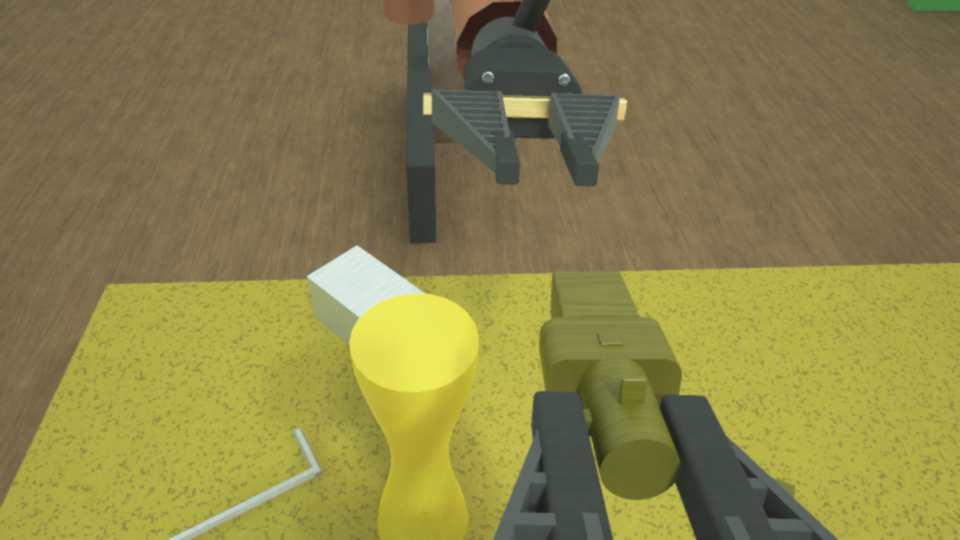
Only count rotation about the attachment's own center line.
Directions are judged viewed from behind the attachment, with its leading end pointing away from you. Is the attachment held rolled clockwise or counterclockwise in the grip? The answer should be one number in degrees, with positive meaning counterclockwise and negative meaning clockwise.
+2

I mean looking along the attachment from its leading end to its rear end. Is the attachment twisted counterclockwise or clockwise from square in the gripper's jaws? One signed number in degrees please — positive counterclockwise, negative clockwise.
-2
